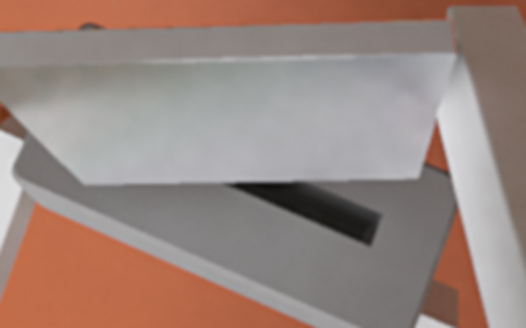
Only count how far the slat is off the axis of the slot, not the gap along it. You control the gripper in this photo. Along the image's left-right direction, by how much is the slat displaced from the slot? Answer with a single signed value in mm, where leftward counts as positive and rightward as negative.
-4.4 mm
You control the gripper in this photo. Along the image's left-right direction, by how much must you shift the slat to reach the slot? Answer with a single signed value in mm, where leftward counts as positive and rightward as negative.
+4.4 mm
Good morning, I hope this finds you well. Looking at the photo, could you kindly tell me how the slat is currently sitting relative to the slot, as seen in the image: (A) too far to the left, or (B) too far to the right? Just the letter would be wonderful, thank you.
B
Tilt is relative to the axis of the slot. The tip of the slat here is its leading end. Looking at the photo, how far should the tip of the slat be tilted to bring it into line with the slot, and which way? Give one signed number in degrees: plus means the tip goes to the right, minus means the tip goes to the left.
-5°
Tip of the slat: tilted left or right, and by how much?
Right by 5°
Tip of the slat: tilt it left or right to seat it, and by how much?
Left by 5°
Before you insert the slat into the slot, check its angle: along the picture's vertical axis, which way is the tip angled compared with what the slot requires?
Down
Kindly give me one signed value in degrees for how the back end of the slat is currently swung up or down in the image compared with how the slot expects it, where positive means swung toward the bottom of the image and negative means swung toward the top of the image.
-3°
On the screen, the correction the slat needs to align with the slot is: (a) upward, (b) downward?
(a) upward
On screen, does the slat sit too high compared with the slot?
No
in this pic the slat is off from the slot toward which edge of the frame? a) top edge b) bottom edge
b
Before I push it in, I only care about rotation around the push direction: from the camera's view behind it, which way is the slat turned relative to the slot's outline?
Counterclockwise
